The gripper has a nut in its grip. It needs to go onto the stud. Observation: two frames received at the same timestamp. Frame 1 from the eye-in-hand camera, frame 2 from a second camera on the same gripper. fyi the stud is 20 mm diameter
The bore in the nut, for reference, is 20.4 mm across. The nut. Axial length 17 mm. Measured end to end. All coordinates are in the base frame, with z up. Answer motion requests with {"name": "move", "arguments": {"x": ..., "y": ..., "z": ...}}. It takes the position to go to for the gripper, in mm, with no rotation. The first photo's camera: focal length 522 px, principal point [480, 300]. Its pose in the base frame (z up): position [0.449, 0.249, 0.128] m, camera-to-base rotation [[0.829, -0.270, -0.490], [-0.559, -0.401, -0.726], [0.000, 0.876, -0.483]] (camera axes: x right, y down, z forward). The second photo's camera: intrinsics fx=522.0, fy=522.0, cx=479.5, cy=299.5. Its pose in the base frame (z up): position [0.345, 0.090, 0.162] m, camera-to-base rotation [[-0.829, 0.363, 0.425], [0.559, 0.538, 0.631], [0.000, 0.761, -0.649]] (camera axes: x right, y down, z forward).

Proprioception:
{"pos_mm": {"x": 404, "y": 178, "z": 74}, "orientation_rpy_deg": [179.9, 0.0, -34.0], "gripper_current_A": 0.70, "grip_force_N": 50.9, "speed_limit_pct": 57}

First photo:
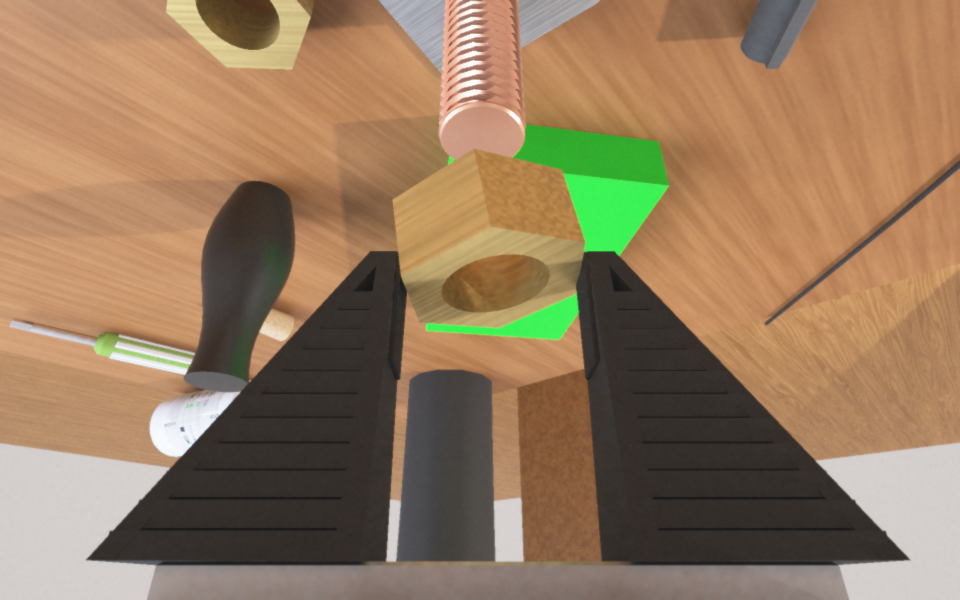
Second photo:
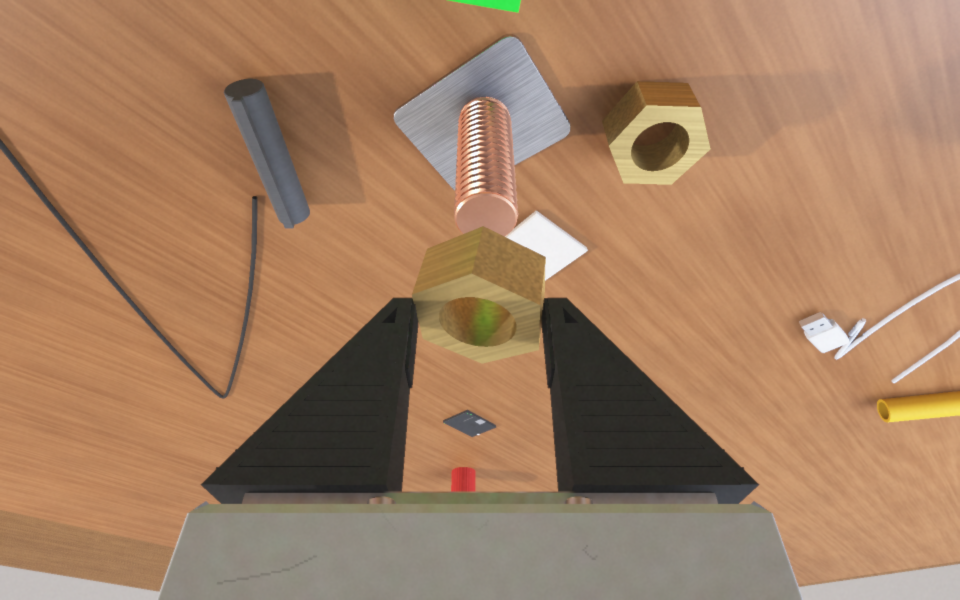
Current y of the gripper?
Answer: 178

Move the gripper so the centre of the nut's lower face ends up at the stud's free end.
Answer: {"name": "move", "arguments": {"x": 404, "y": 177, "z": 52}}

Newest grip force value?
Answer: 50.9 N
